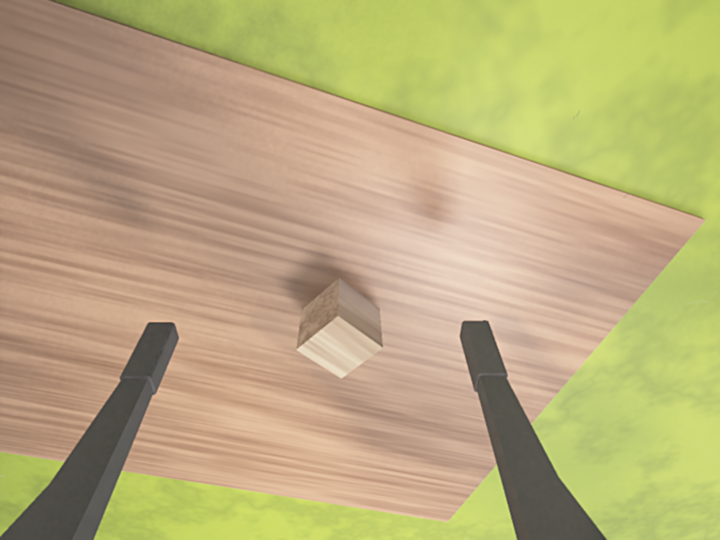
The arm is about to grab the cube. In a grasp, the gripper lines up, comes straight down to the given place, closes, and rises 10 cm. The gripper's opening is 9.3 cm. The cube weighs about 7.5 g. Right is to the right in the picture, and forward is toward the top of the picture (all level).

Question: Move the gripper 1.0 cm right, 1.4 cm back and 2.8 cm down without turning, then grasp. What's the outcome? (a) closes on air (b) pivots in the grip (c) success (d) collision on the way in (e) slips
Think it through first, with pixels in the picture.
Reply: Open fingertips: (233, 307) and (467, 306)
Their height above the table: 0.8 cm
Way in: clear.
The fingers overlap it by 1.5 cm from their tips.
They meet a corner or a slope.
That's too steep for friction to hold.
Answer: e

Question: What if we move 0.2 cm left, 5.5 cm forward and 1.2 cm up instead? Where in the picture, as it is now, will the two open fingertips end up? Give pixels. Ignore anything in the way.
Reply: (105, 193) and (490, 193)

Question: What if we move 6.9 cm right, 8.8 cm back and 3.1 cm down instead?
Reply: (378, 419) and (566, 417)
